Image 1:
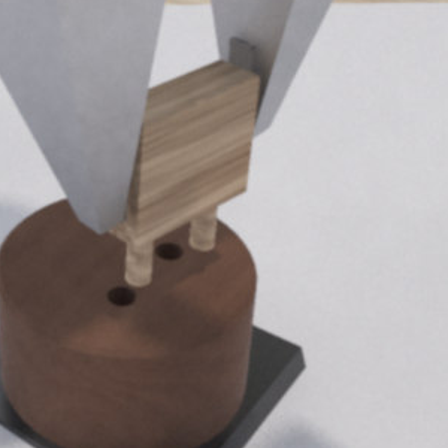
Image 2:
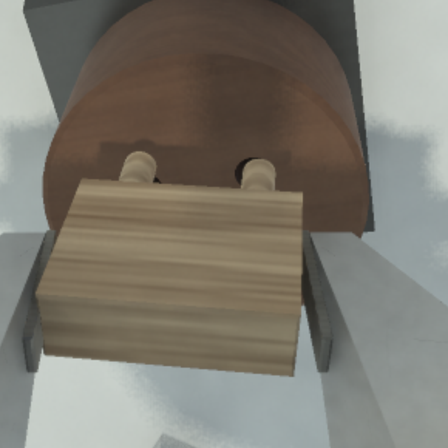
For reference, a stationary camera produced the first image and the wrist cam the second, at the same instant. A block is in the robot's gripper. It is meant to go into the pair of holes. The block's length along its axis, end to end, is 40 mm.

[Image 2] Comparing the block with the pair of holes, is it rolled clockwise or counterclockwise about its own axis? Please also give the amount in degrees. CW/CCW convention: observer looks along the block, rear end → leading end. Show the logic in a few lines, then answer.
Across its leading end, its midline runs from (126, 162) to (275, 171)
Matched to the pair of holes, that would run from (128, 176) to (274, 157)
So it's rolled about 12° clockwise
=> 12 degrees clockwise
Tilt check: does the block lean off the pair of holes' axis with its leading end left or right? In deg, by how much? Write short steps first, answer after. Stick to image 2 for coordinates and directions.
Leading end at (199, 167)
30 mm back along its center line: (176, 285)
If it were straight, that would be at (187, 283)
The difference has a component of 10.2 px left
At about 7.68 px/mm, that's 10.2 / 7.68 = 1.3 mm
Its rear end leans asin(1.3 / 30) = 2° that way, so its leading end points right
=> 2 degrees right
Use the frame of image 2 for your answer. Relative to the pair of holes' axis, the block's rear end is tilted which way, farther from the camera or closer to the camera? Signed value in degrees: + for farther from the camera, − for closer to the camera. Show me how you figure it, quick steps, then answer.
If it were straight, the block would be seen about 30° from end-on
It's seen about 31° from end-on
Its rear end leans 31 - 30 = 1° farther from the camera, so its leading end points closer to the camera
=> 1
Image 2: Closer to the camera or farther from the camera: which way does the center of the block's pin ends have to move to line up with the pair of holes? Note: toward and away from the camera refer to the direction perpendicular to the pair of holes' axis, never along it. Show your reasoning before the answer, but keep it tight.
Image 2: leading end at (199, 167), pair of holes at (198, 181)
Image 1: leading end at (170, 262), pair of holes at (146, 273)
Let g be the gap along the axis, d the offset away from image 2's camera, and s the offset to the right in image 2
s ≈ -0.1 mm
In image 2 it looks -2.3 mm out along the axis: 0.52 g + 0.86 d = -2.3
In image 1 it looks 2.4 mm out along the axis: 0.77 g + 0.47 d - 0.42 s = 2.4
Solving: g = 7.4 mm, d = -7.2 mm
=> farther
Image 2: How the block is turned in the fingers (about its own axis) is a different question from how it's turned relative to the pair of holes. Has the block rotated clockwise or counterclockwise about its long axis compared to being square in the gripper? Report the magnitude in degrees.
0 degrees
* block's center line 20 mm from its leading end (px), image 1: (176, 180)
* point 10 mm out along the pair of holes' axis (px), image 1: (147, 236)
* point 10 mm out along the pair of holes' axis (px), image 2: (195, 213)
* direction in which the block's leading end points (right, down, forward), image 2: [0.12, -0.61, 0.78]
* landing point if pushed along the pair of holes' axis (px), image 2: (202, 144)
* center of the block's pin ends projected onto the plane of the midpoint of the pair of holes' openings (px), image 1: (169, 290)
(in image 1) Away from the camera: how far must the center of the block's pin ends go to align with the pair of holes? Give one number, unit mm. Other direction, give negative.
5.3
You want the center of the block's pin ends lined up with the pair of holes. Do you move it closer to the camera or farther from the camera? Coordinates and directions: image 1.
farther
